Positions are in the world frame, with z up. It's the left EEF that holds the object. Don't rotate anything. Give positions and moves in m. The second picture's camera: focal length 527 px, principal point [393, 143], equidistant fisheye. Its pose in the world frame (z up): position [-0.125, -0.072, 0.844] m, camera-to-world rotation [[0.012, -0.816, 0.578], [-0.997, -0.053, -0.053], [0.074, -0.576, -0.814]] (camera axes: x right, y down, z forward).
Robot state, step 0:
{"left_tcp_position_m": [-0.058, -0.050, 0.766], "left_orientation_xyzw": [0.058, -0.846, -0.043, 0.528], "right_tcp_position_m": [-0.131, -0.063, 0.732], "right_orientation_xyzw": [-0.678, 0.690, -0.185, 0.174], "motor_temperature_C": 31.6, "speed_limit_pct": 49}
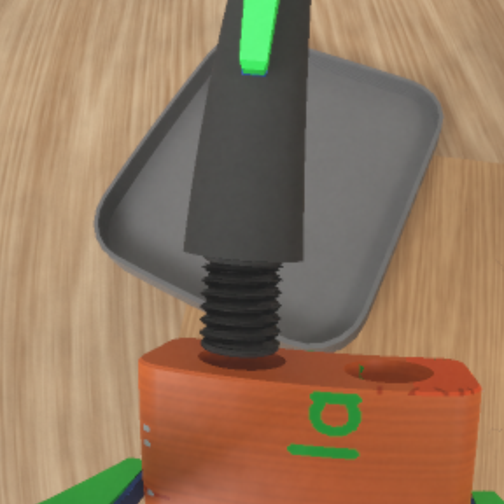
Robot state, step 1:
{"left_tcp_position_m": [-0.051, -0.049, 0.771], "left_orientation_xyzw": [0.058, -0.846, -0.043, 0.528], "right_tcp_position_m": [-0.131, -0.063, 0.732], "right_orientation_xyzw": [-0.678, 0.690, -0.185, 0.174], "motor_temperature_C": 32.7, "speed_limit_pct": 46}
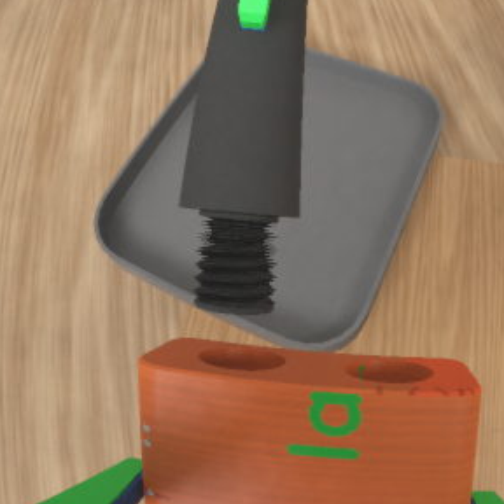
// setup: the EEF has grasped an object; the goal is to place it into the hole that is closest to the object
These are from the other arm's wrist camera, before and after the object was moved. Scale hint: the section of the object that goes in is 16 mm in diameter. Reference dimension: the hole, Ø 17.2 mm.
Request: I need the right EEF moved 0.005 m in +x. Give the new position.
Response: [-0.126, -0.063, 0.732]
